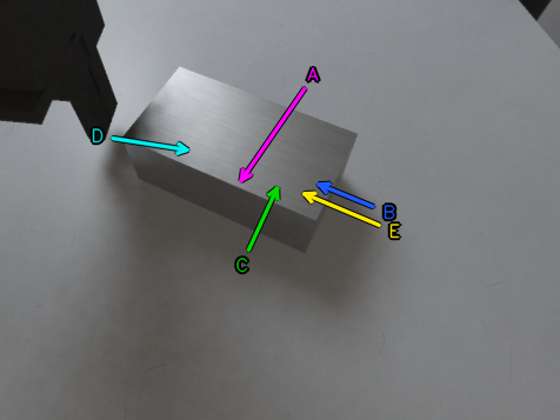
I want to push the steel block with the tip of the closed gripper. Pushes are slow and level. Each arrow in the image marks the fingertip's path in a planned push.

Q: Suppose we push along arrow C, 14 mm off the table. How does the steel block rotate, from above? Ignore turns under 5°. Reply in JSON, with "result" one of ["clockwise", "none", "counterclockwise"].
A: {"result": "counterclockwise"}
